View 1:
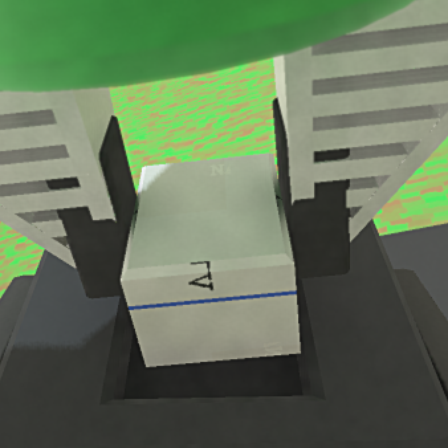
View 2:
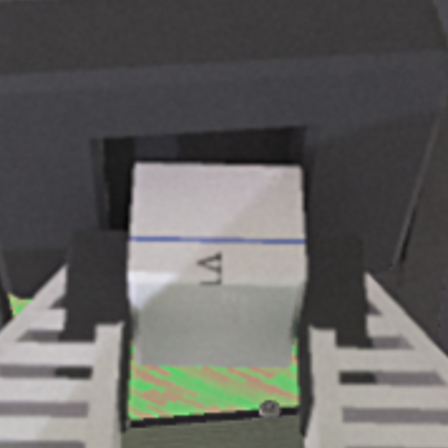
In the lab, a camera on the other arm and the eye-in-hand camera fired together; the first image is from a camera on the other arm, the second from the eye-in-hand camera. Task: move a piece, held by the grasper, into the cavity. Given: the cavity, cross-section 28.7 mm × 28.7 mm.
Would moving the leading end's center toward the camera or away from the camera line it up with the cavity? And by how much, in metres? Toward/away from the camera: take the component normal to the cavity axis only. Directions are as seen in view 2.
toward, 0.0002 m
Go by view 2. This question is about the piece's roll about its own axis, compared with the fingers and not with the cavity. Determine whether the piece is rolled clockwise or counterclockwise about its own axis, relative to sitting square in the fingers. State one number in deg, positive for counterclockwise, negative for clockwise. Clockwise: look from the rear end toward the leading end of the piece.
0
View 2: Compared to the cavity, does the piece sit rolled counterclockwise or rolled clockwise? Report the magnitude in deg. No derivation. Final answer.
0 degrees
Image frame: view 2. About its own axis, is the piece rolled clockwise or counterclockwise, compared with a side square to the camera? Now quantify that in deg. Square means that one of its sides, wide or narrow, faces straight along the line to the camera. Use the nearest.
clockwise, 1 degree
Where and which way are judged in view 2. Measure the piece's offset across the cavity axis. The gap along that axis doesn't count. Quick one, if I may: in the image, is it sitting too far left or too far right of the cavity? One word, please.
right
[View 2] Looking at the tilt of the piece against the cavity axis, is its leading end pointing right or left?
right
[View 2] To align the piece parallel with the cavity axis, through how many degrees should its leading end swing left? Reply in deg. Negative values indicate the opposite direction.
6
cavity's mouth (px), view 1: (212, 300)
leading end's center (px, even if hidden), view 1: (221, 295)
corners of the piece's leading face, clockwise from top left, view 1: (165, 251), (275, 240), (293, 351), (154, 363)
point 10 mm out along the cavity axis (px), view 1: (211, 258)
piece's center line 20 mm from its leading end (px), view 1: (206, 205)
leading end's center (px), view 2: (215, 212)
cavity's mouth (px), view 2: (203, 206)
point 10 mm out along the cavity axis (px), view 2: (210, 260)
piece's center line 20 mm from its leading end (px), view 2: (214, 325)
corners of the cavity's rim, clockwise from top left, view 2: (100, 145), (309, 132), (290, 257), (113, 270)
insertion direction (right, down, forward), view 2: [-0.10, -0.82, 0.56]
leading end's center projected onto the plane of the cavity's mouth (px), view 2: (214, 205)
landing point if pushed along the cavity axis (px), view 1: (221, 300)
